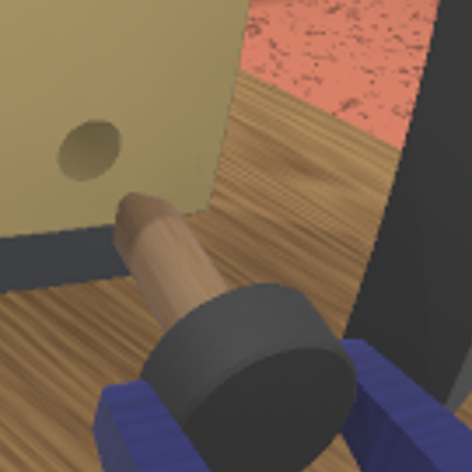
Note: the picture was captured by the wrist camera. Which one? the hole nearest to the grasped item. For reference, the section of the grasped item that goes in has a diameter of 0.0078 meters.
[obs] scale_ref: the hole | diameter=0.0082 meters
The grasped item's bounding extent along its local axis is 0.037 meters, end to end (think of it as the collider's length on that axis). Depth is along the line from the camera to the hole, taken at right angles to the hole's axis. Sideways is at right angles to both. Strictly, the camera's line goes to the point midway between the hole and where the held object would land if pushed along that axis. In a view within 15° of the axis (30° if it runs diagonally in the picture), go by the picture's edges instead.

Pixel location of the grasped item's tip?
(131, 205)
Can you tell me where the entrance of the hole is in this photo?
(89, 150)
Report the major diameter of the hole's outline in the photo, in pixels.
70
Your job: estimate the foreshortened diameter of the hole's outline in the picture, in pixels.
53
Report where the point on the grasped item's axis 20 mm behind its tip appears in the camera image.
(198, 314)
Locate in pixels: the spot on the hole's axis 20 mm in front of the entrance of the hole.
(160, 248)
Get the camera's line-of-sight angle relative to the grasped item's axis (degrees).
41
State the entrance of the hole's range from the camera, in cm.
14.0 cm
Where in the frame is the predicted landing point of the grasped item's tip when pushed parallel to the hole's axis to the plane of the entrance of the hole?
(102, 165)
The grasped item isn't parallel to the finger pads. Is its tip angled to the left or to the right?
Right
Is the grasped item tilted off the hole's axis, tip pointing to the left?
No
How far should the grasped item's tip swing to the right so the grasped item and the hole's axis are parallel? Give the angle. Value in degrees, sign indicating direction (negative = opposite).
-2
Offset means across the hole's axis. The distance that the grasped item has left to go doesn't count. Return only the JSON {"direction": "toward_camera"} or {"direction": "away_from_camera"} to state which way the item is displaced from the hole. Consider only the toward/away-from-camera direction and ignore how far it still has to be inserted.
{"direction": "away_from_camera"}
